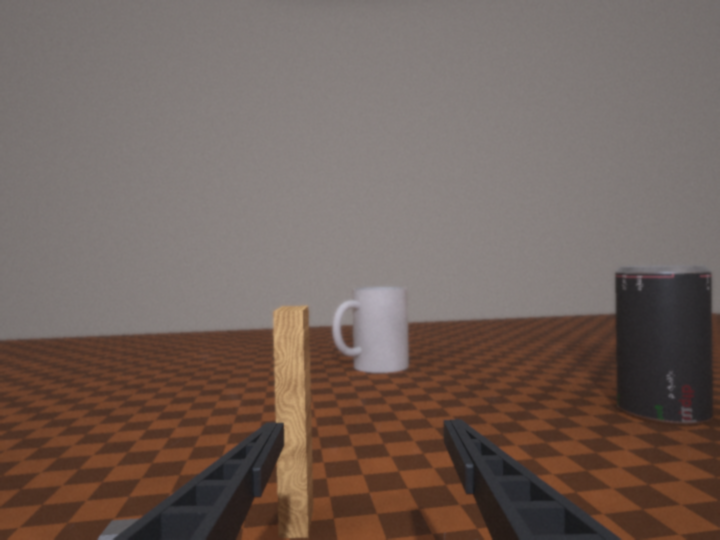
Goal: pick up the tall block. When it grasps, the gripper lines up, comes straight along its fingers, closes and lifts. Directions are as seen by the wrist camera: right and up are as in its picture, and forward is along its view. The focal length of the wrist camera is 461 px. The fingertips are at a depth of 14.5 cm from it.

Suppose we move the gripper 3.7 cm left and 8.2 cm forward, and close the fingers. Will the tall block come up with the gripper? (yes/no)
yes

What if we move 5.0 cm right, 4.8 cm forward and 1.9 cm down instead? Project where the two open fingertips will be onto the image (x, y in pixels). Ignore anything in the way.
(423, 439) and (542, 437)

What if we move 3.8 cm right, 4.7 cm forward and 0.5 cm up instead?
(394, 382) and (515, 380)
